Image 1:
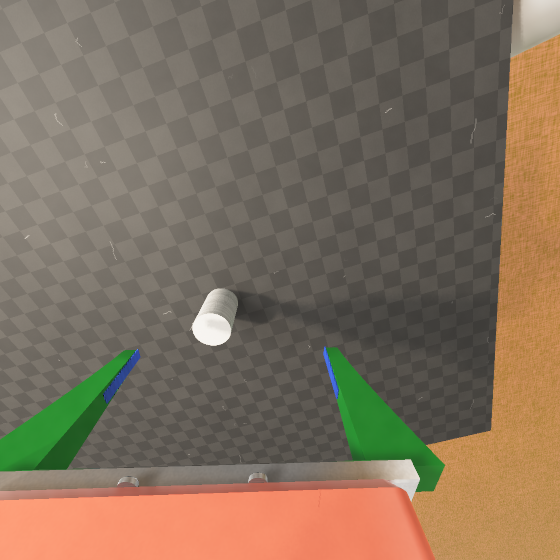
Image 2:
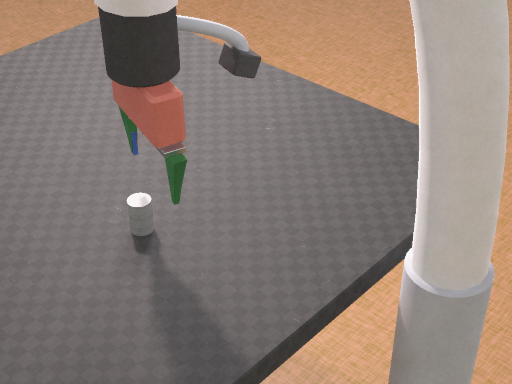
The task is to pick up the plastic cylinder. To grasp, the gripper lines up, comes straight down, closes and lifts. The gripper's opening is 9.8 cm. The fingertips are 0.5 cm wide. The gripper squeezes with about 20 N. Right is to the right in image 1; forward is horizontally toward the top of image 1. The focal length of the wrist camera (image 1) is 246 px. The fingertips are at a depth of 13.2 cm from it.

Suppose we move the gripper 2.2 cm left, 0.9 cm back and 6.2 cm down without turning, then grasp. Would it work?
Yes.
